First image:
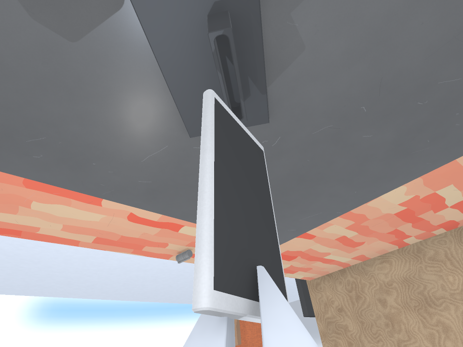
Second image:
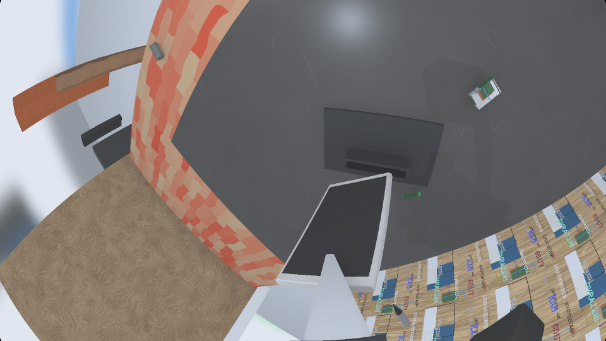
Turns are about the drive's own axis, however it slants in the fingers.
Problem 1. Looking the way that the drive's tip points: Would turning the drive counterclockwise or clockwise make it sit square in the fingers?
Clockwise
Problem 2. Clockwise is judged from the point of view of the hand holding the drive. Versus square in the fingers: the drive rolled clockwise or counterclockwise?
Counterclockwise
